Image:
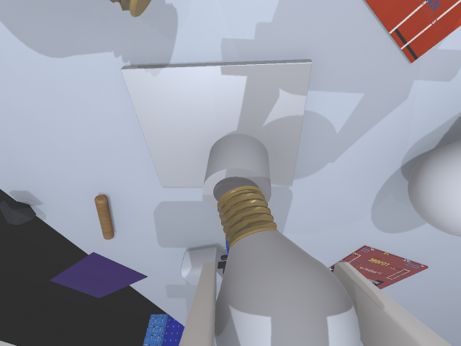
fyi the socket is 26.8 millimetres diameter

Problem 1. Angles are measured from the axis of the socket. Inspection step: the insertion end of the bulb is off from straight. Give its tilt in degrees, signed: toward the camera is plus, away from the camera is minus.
8°
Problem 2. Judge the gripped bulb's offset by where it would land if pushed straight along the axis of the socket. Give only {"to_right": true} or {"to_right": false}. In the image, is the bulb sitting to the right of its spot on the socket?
{"to_right": true}
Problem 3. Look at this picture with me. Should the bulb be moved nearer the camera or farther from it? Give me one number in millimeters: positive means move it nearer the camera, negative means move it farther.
-3.8 mm
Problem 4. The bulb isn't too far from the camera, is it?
No, it isn't.
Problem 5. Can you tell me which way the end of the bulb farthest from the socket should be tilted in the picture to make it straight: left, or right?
Left
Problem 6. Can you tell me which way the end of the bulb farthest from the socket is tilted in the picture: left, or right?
Right
